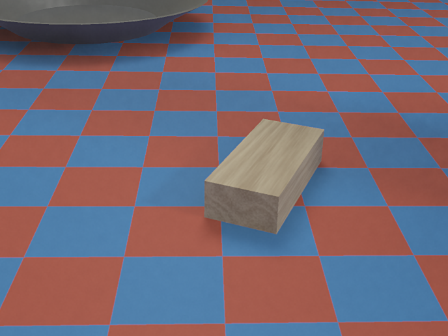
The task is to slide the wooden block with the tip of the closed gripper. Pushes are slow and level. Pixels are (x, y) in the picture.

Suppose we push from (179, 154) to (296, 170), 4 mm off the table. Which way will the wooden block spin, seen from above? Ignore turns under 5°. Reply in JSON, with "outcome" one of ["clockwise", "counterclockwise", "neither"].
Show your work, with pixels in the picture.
In the picture, it goes mostly right.
The center of mass is at (269, 169). Projected to the push's height, it's at (268, 177).
The push's line passes above the center of mass.
Pushing right, above the center of mass, turns it clockwise.
Answer: {"outcome": "clockwise"}
